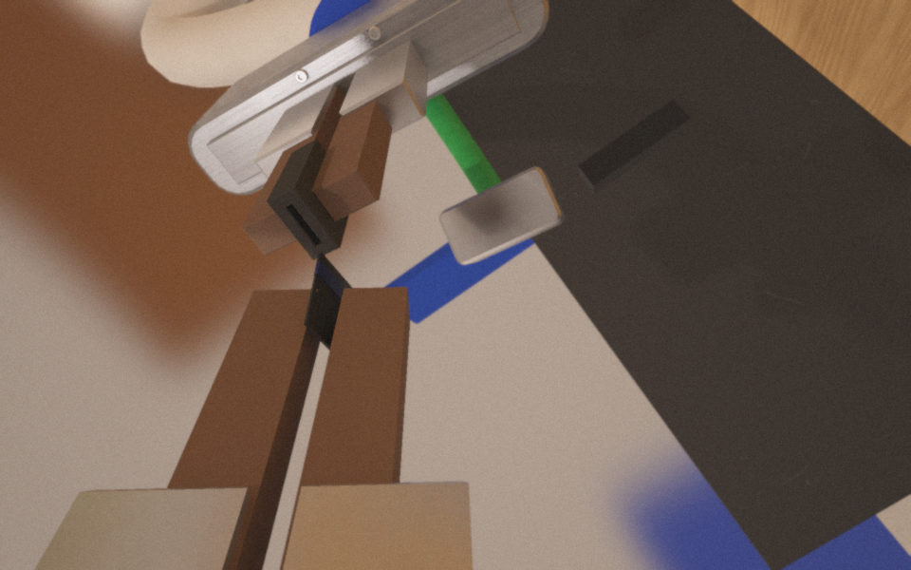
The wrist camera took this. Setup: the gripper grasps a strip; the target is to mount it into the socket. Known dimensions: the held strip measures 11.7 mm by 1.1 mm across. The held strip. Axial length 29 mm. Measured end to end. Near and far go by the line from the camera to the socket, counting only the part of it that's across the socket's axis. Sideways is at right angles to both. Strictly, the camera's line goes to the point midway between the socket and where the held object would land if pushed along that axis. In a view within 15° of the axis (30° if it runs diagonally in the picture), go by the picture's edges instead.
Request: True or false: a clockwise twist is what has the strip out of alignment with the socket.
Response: False
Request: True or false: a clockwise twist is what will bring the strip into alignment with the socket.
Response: True
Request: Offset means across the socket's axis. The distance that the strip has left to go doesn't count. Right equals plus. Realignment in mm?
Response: -10.3 mm
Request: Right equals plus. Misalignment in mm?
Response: 10.3 mm
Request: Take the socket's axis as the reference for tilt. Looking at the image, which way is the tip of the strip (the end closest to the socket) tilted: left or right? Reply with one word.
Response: left
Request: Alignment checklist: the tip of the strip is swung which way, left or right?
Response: left
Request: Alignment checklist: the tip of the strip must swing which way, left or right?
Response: right
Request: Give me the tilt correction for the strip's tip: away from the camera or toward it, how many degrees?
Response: Toward the camera, 7°
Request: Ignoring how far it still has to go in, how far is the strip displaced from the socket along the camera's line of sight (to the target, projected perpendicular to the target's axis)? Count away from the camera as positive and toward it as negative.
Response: +4.2 mm
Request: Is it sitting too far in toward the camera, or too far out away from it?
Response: Too far out away from it
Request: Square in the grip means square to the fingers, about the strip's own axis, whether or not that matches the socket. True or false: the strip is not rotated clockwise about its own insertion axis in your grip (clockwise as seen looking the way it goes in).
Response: True
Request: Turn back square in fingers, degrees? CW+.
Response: +31°
